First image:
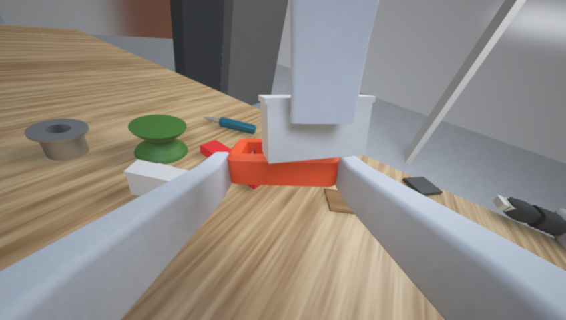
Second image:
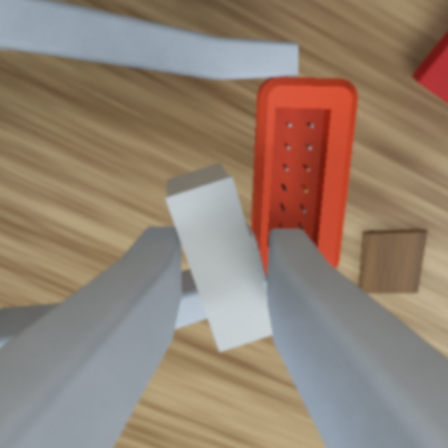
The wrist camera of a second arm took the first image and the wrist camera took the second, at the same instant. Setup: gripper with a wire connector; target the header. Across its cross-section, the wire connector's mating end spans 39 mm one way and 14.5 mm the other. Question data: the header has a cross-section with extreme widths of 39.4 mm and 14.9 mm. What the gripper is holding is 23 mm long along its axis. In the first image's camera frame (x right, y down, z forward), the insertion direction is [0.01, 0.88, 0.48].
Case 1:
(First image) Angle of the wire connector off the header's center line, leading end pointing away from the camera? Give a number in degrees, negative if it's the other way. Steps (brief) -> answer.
Leading end at (312, 153)
10 mm back along its center line: (313, 129)
If it were straight, that would be at (313, 130)
The difference has a component of 1.2 px away from the camera
At about 0.91 px/mm, that's 1.2 / 0.91 = 1.3 mm
Its back end leans asin(1.3 / 10) = 7° that way, so its leading end points towards the camera
Answer: -7
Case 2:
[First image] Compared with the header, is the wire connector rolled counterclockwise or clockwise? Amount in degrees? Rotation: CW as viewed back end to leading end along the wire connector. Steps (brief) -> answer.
Across its leading end, its midline runs from (265, 157) to (354, 149)
Matched to the header, that would run from (265, 152) to (360, 154)
So it's rolled about 18° counterclockwise
Answer: counterclockwise, 18 deg
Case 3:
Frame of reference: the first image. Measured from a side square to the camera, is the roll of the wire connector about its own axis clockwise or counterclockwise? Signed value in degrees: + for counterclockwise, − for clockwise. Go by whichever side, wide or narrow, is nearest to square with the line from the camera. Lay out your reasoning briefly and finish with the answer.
Across its leading end, its midline runs from (265, 157) to (354, 149)
Square to the camera, that would run from (265, 151) to (361, 155)
So it's rolled about 23° counterclockwise
Answer: 23
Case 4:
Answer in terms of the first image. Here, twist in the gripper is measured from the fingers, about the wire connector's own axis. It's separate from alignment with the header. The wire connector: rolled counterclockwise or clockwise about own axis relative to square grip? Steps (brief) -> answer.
Across its leading end, its midline runs from (265, 157) to (354, 149)
Square in the fingers, that would run from (264, 152) to (360, 154)
So it's rolled about 18° counterclockwise
Answer: counterclockwise
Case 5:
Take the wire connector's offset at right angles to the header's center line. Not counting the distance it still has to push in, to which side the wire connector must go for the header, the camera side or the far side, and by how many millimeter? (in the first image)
To the far side, 22.7 mm.
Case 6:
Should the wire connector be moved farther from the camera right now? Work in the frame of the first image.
Yes
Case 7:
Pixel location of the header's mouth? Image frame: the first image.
(280, 148)
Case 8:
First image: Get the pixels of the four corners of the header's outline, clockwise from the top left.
(247, 141), (317, 142), (319, 155), (240, 153)
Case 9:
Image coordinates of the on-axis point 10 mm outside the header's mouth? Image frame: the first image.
(280, 130)
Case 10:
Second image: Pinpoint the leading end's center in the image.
(215, 238)
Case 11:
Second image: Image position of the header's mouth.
(297, 181)
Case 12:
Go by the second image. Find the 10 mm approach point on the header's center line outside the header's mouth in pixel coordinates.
(302, 189)
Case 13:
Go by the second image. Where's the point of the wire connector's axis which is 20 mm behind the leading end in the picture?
(224, 265)
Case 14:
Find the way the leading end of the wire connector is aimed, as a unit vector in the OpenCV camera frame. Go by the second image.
[-0.12, -0.34, 0.93]
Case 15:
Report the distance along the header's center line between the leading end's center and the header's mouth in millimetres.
8.5 mm
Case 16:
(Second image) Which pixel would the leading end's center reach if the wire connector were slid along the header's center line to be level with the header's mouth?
(215, 229)
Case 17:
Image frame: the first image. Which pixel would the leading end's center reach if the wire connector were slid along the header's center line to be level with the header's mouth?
(311, 170)
